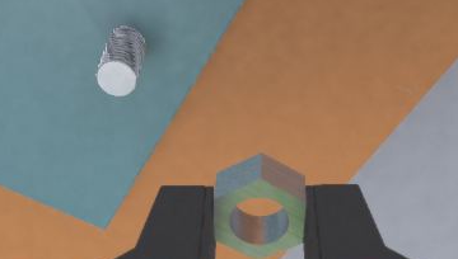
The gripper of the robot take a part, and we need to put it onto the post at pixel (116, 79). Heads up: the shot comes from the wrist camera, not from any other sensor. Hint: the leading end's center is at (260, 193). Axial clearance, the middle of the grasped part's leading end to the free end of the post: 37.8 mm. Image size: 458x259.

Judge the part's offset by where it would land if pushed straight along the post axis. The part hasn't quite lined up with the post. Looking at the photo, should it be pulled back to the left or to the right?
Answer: It should be pulled back to the left.
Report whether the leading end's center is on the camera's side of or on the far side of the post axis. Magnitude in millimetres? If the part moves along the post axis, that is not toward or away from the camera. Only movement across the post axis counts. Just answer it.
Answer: Camera's side, 7 mm
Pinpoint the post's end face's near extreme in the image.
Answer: (117, 61)
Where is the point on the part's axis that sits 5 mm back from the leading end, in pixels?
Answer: (259, 214)
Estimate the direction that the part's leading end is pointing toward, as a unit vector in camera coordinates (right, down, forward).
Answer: [0.04, -0.66, 0.75]
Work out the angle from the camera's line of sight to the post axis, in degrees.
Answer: 30°
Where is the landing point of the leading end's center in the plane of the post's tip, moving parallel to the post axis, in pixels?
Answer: (259, 71)
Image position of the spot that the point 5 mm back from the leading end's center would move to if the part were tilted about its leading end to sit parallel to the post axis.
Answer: (260, 215)
